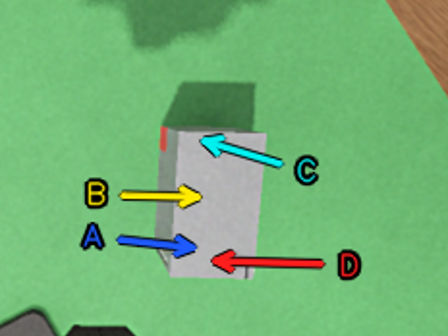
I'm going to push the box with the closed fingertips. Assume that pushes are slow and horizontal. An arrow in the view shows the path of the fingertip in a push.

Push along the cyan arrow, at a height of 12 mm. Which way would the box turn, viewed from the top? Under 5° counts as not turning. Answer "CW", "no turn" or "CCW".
CCW
